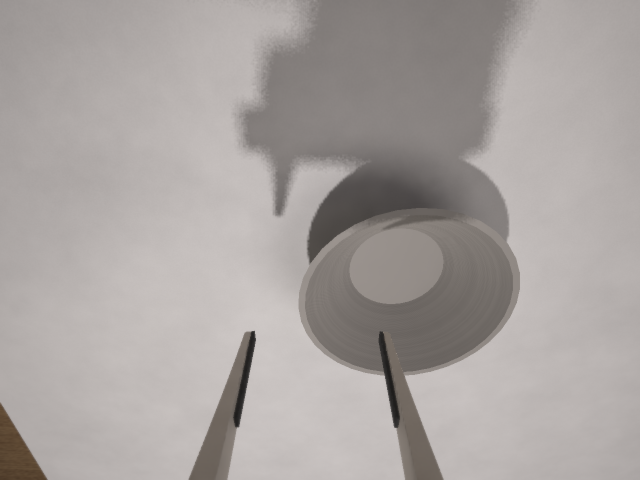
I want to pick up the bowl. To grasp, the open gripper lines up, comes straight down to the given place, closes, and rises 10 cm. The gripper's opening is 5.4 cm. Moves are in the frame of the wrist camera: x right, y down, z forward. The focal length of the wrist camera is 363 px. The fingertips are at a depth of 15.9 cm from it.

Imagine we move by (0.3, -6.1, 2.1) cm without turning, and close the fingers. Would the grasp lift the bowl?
No
